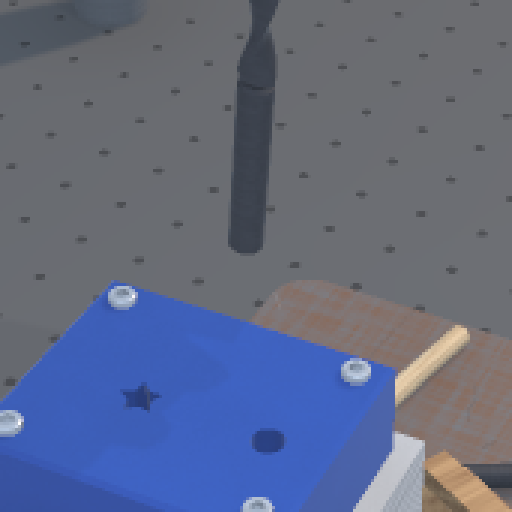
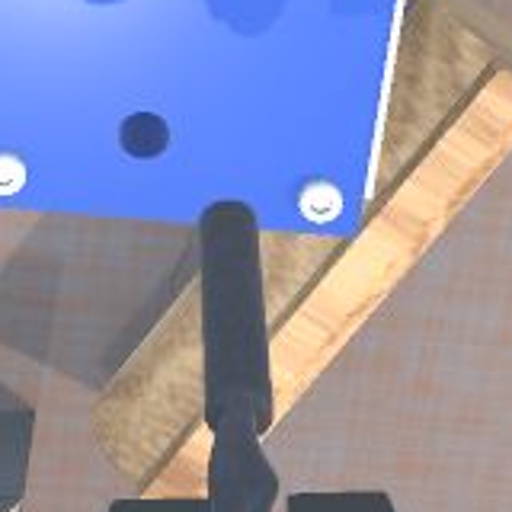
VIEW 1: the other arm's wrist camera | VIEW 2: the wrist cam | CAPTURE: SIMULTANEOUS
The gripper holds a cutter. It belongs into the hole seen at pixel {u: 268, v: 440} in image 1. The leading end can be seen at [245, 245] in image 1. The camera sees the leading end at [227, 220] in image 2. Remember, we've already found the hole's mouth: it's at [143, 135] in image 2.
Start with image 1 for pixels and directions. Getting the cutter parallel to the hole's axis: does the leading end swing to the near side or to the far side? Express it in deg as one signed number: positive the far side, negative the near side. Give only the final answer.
-2

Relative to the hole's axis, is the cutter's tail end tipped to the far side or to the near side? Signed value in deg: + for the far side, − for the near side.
-2

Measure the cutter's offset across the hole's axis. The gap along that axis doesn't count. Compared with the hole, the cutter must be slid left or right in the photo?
Right

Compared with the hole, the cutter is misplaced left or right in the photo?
Left

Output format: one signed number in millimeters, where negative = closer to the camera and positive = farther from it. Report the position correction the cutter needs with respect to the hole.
-11

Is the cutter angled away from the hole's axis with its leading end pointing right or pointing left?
left

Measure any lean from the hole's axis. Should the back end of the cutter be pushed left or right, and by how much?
Left, 5°
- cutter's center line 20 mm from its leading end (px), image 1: [252, 140]
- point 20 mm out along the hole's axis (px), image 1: [264, 351]
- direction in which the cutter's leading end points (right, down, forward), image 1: [-0.11, 0.65, 0.75]
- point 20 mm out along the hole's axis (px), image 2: [140, 215]
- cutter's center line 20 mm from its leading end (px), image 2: [235, 345]
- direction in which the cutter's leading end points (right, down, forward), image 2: [-0.05, -0.48, 0.88]
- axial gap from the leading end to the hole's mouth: 33 mm
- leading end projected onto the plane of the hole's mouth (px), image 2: [220, 87]
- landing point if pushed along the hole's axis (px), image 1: [253, 399]

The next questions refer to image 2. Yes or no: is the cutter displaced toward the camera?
Yes

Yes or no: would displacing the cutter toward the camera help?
No
